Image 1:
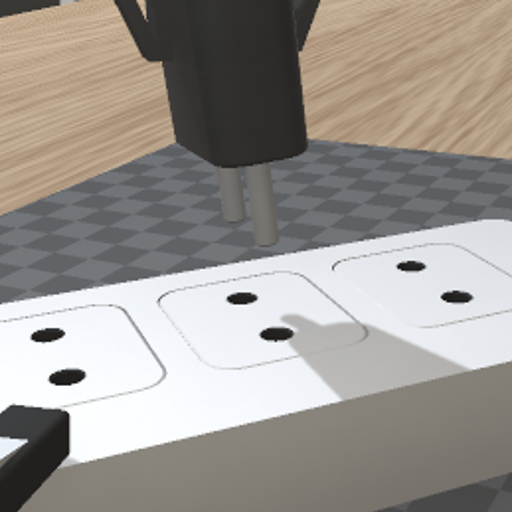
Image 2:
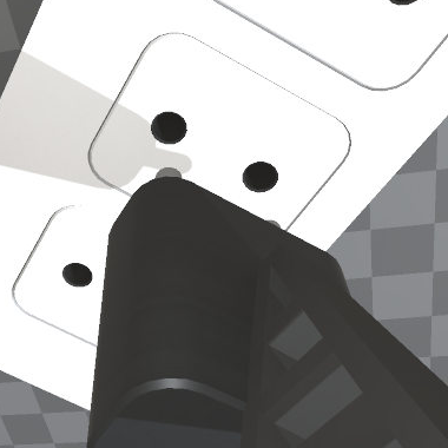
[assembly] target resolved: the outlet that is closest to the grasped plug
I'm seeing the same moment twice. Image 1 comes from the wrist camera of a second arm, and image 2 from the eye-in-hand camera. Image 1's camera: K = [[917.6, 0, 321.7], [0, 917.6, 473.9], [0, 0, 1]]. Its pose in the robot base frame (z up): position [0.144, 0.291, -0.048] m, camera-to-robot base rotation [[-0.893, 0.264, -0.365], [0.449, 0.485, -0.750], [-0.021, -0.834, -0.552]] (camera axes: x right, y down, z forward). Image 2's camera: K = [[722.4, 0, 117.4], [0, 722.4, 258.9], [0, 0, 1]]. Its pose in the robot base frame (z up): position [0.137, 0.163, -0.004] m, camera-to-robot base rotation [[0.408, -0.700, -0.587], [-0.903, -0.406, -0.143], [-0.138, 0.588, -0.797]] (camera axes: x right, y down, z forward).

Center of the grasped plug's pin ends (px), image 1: (251, 231)
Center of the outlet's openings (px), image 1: (258, 315)
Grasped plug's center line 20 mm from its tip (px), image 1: (235, 118)
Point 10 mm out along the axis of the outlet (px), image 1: (255, 266)
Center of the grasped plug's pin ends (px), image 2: (218, 204)
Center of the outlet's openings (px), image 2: (215, 153)
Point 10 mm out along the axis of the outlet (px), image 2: (213, 181)
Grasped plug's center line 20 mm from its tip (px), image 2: (228, 278)
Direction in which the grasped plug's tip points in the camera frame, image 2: [0.05, -0.58, 0.81]
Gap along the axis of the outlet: 16.3 mm
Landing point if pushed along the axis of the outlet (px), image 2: (221, 156)
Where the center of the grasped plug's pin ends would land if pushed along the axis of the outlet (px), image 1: (256, 313)

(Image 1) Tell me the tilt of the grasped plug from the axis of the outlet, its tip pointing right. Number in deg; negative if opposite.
4

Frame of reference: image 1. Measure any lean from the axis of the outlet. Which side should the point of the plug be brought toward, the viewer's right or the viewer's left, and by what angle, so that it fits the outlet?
The viewer's left, 4°

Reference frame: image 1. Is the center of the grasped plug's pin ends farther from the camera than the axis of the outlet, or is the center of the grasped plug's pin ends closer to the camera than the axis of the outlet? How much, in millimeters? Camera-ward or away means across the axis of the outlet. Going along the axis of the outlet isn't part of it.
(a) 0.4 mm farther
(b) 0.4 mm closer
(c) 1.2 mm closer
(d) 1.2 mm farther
d

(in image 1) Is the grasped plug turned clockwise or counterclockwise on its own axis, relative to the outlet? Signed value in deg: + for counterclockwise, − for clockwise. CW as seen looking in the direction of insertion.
-2

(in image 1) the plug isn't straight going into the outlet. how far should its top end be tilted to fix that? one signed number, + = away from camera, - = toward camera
-3°

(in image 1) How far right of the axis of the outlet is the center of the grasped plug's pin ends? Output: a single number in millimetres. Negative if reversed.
-0.4

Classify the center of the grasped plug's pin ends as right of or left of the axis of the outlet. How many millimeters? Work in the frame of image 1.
0.4 mm left
